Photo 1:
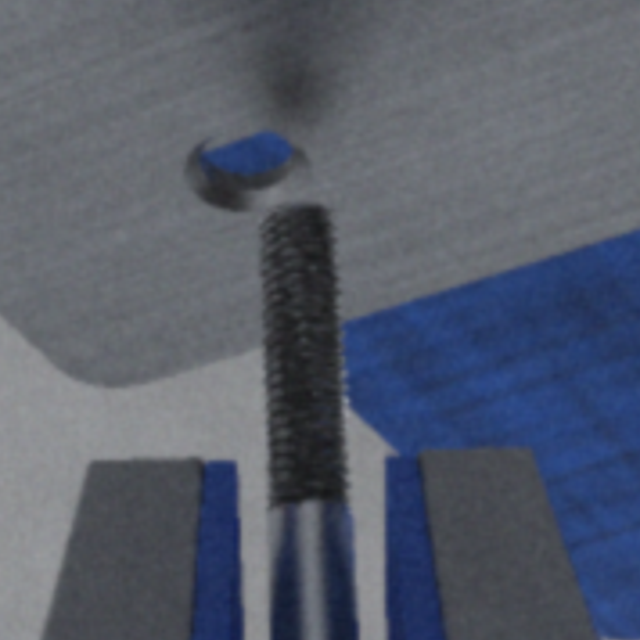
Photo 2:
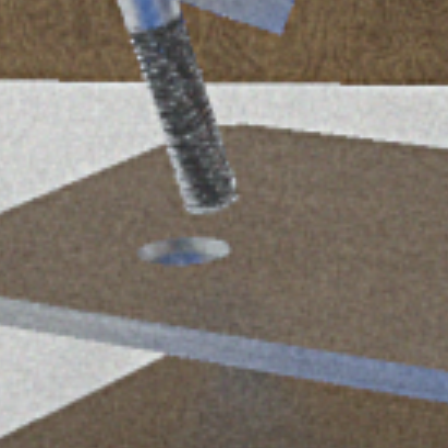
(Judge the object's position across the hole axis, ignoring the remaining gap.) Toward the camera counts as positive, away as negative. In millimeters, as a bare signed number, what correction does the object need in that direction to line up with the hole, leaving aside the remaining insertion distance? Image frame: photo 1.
-2

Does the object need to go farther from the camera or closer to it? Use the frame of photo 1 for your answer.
Farther from the camera, by 2 mm.

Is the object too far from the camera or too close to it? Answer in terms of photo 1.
Too close to the camera, by 2 mm.

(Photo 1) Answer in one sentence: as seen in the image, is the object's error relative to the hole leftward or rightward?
Its error is rightward.

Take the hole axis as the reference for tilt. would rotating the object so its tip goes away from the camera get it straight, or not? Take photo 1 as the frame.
yes

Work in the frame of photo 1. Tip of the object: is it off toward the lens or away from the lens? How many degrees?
Toward the lens, 16°

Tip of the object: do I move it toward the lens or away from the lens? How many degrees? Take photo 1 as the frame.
Away from the lens, 16°
